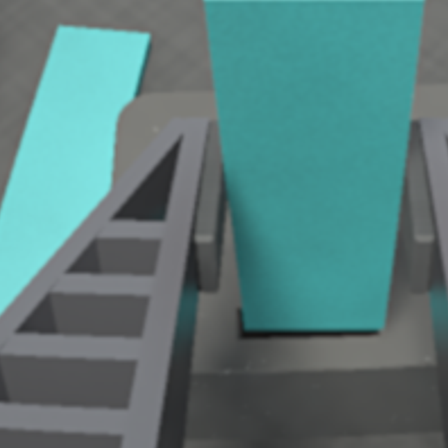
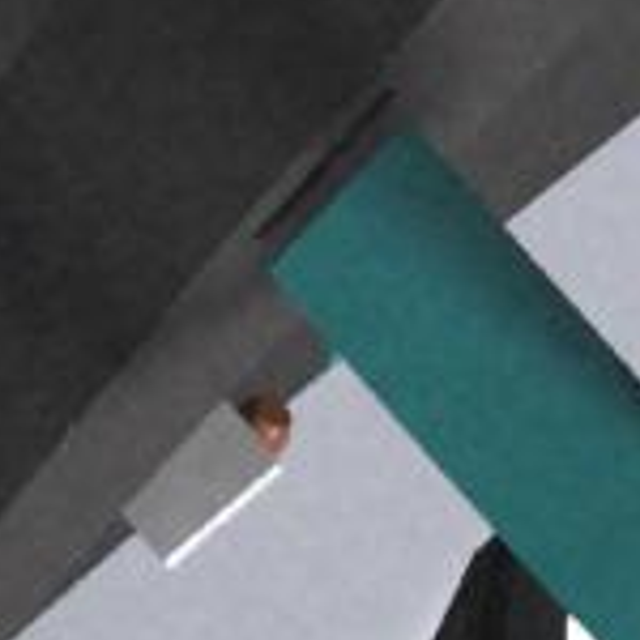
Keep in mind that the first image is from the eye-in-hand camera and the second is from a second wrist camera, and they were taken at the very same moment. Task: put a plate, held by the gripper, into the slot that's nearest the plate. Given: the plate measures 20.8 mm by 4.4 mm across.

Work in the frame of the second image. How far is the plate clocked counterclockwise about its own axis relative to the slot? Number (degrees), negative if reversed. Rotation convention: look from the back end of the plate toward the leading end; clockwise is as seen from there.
-2
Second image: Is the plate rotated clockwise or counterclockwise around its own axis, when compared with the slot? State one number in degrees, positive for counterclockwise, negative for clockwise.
-2
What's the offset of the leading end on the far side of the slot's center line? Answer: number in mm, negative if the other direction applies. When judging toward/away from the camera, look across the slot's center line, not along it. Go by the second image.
0
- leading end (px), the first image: (314, 317)
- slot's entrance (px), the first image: (308, 322)
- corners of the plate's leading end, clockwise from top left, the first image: (245, 303), (382, 303), (383, 329), (244, 329)
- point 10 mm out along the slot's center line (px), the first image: (307, 293)
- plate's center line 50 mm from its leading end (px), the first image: (314, 129)
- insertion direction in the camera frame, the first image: [0.00, 0.64, 0.77]
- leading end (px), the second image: (339, 198)
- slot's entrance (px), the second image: (326, 165)
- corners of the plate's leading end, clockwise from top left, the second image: (397, 129), (415, 125), (287, 262), (266, 269)
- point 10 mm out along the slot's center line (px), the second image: (390, 238)
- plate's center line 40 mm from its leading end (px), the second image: (606, 501)
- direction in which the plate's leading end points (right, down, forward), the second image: [-0.66, -0.75, 0.00]
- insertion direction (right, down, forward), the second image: [-0.66, -0.75, -0.01]
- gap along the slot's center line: 4 mm
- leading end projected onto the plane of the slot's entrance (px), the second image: (316, 172)
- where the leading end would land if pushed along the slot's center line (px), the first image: (314, 326)
